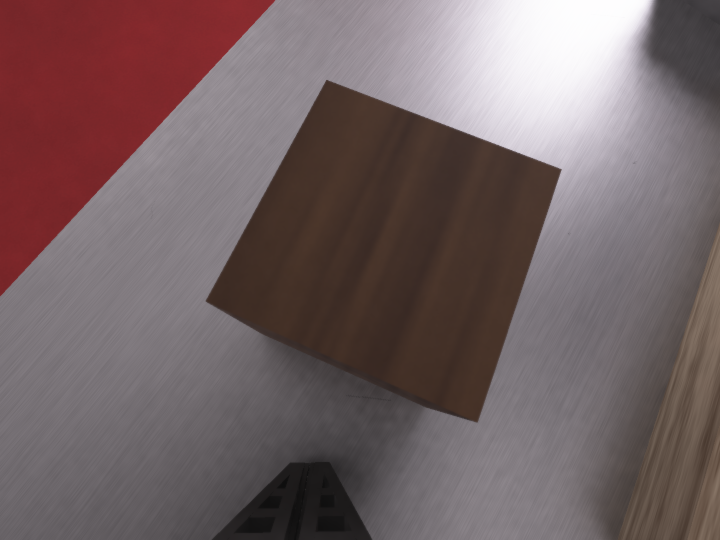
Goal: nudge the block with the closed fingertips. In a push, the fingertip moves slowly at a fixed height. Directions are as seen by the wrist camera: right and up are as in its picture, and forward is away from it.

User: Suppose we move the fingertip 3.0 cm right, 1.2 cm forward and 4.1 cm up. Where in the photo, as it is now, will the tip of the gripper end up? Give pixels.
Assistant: [406, 326]

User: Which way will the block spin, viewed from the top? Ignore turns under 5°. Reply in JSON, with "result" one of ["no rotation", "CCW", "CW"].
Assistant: {"result": "CCW"}
